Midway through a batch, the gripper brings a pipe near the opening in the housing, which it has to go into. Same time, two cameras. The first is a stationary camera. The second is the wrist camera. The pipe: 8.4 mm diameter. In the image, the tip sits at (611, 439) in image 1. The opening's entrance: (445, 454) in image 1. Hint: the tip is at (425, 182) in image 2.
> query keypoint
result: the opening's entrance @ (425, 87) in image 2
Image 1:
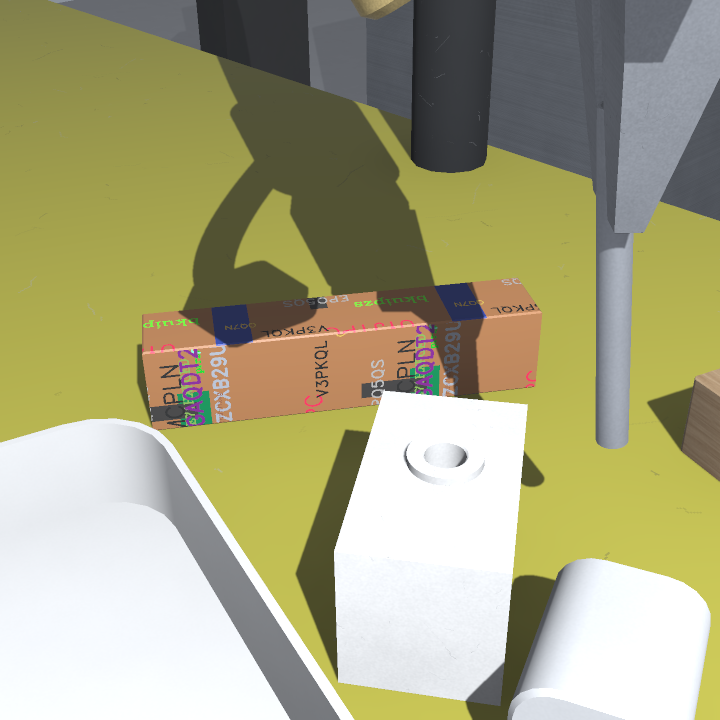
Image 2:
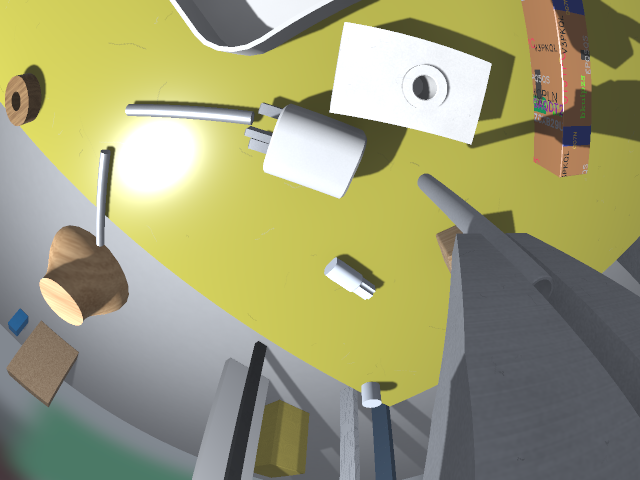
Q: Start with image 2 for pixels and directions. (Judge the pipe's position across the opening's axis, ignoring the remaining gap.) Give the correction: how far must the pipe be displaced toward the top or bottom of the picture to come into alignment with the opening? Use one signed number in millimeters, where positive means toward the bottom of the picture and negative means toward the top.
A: -44 mm
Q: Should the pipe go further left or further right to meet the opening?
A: left
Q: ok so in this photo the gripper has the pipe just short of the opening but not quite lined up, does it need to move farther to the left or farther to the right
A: farther to the left
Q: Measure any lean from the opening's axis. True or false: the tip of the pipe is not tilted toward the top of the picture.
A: True
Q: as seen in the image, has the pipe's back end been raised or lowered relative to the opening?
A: it's been raised.
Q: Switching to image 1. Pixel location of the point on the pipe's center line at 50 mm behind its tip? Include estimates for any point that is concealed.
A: (614, 269)
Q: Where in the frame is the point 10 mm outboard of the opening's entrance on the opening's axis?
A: (446, 422)
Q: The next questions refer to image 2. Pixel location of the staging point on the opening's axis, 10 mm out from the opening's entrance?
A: (432, 88)
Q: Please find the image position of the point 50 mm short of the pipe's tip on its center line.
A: (469, 221)
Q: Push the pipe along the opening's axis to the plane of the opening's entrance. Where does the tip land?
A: (424, 180)
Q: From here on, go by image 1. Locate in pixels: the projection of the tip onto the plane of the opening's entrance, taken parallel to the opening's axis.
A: (610, 447)
